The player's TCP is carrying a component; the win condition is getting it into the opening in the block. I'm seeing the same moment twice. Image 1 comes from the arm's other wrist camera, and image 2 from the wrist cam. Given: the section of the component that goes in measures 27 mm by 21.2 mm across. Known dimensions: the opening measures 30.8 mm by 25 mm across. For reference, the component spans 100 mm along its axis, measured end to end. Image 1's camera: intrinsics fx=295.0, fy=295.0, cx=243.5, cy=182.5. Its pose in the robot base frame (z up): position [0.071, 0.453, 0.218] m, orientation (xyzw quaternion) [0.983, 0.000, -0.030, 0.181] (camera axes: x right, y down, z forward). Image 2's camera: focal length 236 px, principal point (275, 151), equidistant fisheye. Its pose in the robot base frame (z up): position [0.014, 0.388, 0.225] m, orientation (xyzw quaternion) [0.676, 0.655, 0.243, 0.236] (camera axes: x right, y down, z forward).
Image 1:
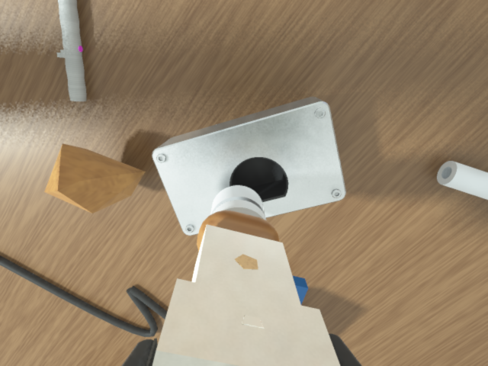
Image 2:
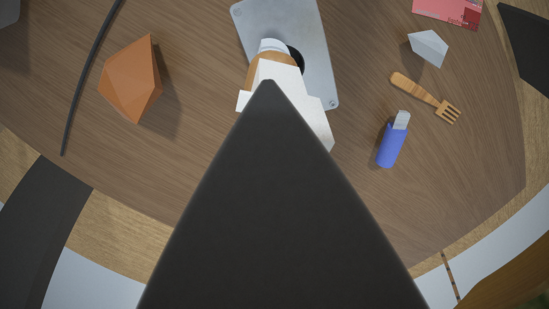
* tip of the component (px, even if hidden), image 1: (237, 208)
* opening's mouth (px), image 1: (258, 185)
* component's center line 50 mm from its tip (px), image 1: (238, 264)
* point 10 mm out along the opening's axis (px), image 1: (258, 192)
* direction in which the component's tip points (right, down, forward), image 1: [-0.03, -0.33, 0.94]
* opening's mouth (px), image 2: (281, 66)
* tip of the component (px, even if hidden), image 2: (268, 57)
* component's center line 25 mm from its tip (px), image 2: (269, 73)
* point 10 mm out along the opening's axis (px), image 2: (282, 71)
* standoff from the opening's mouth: 12 mm
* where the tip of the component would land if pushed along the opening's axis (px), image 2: (269, 52)
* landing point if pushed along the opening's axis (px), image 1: (239, 199)
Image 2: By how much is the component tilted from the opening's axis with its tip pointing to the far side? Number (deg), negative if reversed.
-5
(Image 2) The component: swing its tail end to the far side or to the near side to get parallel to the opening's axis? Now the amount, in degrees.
near side, 5 degrees
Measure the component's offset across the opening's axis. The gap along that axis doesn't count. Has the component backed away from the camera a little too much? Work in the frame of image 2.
No
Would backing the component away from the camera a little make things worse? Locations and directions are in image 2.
No
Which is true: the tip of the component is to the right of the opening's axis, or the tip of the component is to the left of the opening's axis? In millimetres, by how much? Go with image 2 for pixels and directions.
left, 8 mm
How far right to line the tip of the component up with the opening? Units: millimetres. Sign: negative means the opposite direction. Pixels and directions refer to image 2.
8
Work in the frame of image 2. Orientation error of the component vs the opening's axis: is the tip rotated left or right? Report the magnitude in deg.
left, 1 degree
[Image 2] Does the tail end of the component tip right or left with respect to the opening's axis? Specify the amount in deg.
right, 1 degree
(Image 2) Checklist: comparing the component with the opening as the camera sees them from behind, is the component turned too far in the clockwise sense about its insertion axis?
Yes
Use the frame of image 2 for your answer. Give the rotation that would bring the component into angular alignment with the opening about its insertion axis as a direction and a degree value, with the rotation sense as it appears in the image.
anticlockwise 33 deg
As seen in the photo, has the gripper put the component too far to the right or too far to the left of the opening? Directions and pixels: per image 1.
It has put it too far to the left.
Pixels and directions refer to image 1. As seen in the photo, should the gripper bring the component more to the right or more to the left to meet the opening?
It should bring it more to the right.
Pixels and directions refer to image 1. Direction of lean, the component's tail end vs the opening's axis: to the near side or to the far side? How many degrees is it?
near side, 2 degrees
